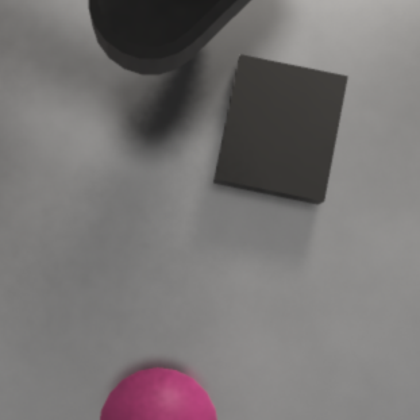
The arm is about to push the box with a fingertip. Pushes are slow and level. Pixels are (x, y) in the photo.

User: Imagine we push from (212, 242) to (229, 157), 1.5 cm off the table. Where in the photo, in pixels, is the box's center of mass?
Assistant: (279, 130)

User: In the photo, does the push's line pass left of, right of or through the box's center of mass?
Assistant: Left of it

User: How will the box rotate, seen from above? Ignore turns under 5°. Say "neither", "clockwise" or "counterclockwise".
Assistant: clockwise
